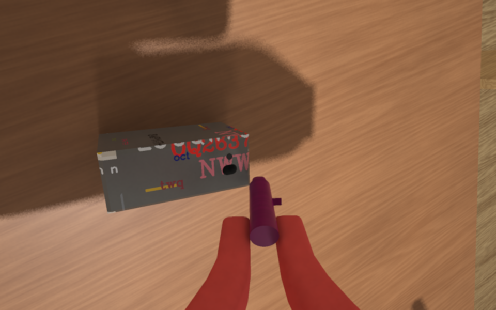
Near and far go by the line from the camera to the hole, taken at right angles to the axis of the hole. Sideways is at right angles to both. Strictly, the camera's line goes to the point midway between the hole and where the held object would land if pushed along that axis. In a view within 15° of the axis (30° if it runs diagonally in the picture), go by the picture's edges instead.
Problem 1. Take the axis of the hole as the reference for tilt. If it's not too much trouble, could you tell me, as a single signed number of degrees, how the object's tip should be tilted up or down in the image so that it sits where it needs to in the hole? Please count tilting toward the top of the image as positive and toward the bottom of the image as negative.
-16.9°
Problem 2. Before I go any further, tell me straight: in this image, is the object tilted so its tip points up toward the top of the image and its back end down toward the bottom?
Yes
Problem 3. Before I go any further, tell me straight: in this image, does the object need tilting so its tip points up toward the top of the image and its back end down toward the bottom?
No
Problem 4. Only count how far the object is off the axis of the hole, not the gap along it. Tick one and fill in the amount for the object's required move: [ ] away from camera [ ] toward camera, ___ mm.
Toward camera, 11.1 mm
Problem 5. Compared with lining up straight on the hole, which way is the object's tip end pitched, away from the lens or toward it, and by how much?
Away from the lens, 18.4°
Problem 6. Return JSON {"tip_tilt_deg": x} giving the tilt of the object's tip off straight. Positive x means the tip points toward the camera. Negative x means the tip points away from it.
{"tip_tilt_deg": -18.4}
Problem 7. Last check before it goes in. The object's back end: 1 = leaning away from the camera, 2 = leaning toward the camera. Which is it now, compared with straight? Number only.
2
